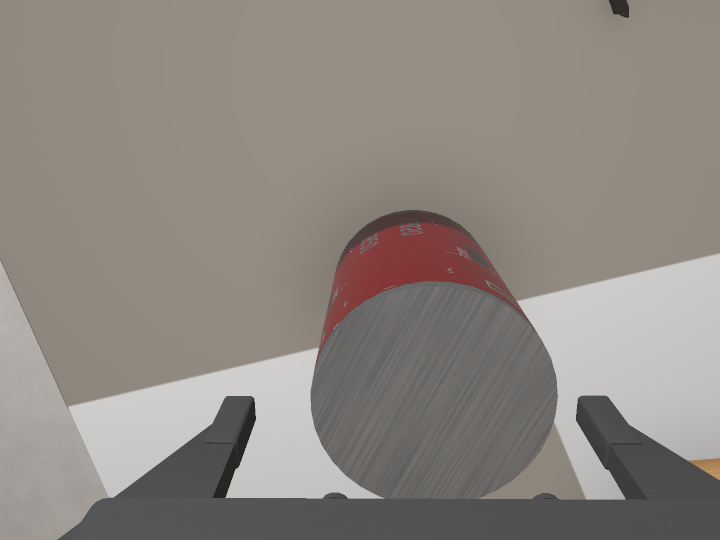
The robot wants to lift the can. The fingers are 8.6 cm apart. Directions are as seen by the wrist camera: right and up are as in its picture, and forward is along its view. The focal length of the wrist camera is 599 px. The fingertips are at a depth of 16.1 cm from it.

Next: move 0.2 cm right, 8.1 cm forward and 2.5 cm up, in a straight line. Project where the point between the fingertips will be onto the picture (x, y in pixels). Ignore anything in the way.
(401, 300)

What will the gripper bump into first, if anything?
The can

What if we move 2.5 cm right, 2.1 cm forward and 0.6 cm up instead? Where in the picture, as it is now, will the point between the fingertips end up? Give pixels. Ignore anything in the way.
(489, 373)

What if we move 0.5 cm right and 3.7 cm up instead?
(434, 270)
